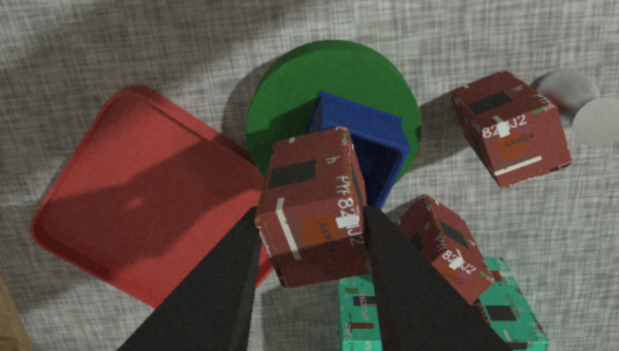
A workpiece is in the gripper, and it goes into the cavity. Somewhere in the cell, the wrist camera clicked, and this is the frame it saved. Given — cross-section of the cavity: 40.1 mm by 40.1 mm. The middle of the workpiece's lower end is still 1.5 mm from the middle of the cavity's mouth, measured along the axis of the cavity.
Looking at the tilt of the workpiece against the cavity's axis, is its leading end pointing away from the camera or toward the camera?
toward

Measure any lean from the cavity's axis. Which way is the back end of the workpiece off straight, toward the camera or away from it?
Away from the camera, by 2°.

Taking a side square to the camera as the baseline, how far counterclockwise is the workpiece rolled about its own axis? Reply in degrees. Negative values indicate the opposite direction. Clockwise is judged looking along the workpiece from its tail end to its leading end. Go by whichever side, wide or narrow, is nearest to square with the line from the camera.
19

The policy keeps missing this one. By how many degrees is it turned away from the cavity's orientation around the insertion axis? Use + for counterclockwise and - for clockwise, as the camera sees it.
36°

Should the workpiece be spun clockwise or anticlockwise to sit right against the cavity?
clockwise

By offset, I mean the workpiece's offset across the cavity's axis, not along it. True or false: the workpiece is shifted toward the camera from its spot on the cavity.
True

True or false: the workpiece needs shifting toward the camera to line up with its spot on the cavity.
False

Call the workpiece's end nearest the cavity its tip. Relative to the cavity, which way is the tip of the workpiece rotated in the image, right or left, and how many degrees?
Right, 2 degrees

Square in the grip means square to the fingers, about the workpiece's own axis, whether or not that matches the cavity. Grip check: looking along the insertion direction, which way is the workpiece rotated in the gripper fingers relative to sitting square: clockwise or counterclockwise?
Counterclockwise

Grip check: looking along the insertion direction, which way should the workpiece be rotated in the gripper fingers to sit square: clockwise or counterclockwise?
Clockwise
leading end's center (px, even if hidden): (319, 165)
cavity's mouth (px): (350, 173)
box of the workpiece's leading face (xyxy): [272, 125, 364, 203]
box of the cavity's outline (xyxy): [301, 129, 401, 214]
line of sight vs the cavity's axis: 32 degrees
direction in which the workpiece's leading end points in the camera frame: [0.04, -0.37, 0.93]
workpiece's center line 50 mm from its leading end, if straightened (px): (319, 231)
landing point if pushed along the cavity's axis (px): (319, 164)
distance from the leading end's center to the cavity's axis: 17.0 mm
